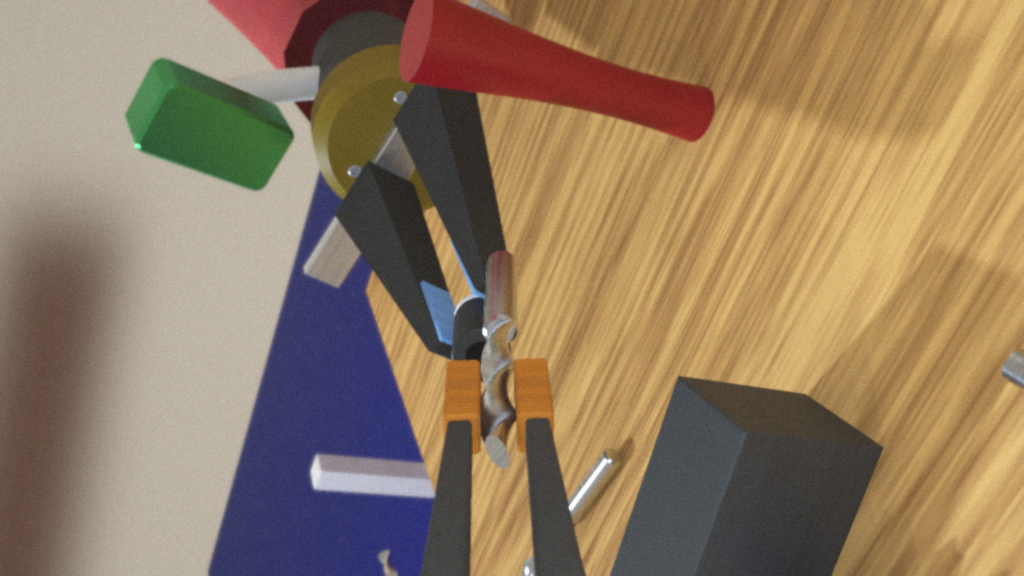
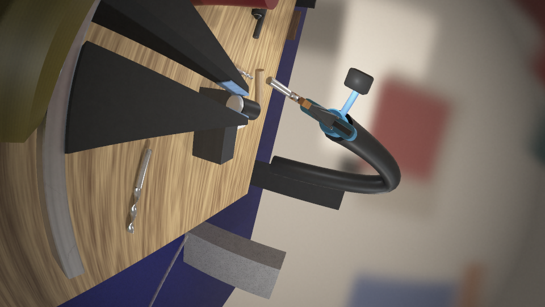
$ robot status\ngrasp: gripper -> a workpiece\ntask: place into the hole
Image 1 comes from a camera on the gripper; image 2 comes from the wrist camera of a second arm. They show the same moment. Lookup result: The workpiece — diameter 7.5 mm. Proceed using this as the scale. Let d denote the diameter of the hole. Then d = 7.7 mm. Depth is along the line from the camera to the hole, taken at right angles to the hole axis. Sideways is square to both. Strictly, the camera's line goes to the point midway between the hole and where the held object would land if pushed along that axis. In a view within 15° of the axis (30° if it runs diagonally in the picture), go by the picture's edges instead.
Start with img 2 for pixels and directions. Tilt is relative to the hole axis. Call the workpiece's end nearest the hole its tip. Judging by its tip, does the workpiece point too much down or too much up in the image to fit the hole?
up

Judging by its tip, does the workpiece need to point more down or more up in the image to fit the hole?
down

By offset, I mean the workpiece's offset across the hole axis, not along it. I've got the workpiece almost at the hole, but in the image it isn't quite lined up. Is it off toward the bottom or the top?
top

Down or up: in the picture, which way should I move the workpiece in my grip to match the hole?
down
